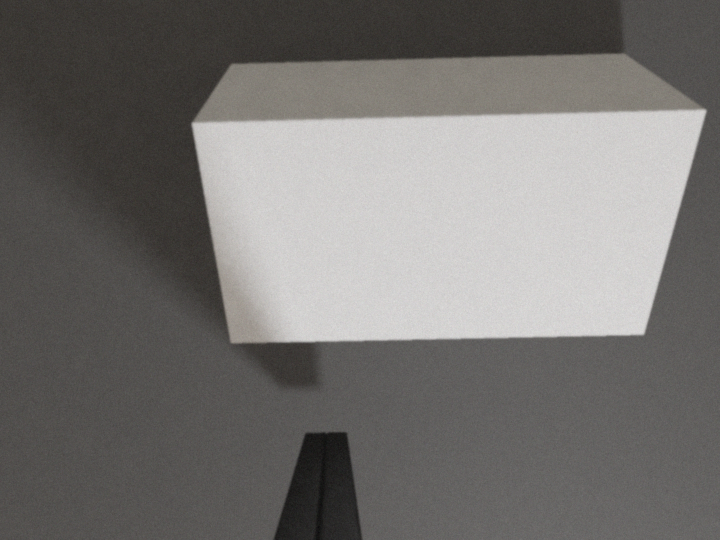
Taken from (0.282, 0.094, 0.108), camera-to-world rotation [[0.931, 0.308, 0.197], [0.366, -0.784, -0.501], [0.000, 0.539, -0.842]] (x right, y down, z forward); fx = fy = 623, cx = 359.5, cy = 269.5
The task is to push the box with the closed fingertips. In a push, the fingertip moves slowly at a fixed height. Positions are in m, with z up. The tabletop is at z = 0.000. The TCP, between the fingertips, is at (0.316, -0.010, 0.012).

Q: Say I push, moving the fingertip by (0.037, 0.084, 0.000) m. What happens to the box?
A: It slides, and turns counterclockwise by about 30° (seen from above).

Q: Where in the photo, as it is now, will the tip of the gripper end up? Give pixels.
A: (703, 184)

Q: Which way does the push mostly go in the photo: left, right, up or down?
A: right

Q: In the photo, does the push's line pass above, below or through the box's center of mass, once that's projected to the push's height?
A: Below it

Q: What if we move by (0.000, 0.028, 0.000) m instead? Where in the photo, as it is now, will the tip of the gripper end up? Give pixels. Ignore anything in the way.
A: (375, 360)
